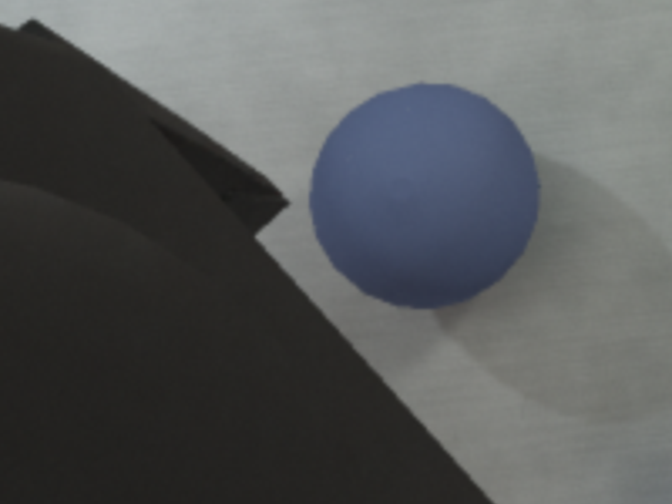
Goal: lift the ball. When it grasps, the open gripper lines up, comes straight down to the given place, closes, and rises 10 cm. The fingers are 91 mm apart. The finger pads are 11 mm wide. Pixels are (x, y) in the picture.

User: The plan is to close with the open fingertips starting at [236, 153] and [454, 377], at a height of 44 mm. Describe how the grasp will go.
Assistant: It slips out as the fingers close.
